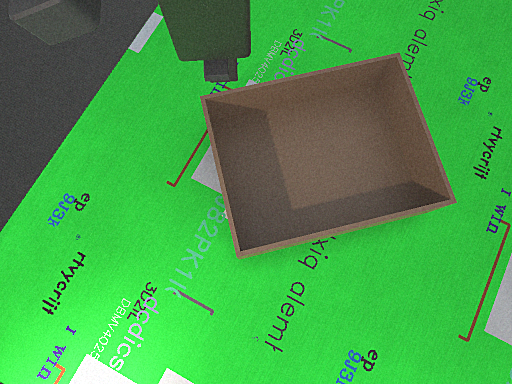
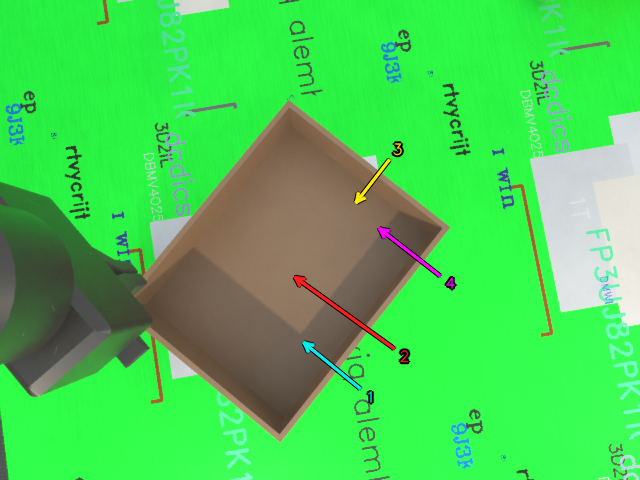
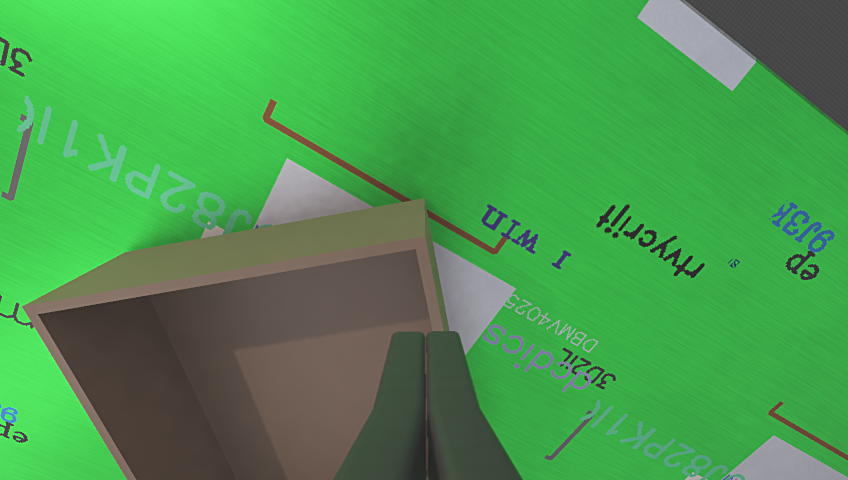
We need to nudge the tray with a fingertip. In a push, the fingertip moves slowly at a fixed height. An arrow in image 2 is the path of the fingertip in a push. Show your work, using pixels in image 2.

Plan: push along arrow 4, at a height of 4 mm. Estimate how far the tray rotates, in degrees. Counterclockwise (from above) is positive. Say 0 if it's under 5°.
Center of mass: (287, 268)
Path: (439, 275) to (380, 229)
Looking along the push, its line passes 70 mm right of the center of mass.
Pushing on the right turns it counterclockwise.
Answer: 19
